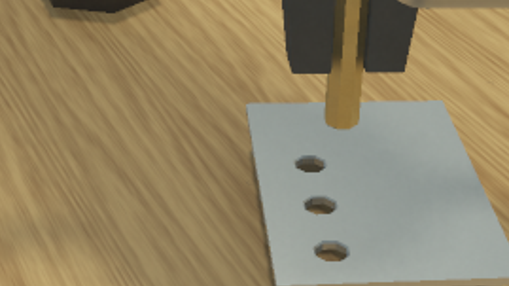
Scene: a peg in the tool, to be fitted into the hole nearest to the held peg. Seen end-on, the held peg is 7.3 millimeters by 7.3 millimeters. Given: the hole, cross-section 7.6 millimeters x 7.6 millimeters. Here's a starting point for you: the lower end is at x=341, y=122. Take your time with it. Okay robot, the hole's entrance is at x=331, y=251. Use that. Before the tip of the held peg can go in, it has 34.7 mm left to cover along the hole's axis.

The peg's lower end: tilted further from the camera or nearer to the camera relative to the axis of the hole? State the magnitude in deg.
0°

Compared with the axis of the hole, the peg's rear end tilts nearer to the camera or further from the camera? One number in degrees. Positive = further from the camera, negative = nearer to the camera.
0

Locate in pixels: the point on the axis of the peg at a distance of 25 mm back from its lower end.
x=348, y=18

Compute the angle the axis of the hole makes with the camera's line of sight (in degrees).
55°

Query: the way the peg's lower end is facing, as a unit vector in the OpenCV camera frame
[-0.05, 0.86, 0.51]

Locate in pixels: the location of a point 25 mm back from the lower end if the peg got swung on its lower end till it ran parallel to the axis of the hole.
x=348, y=18

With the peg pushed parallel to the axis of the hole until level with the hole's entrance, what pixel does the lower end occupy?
x=331, y=250
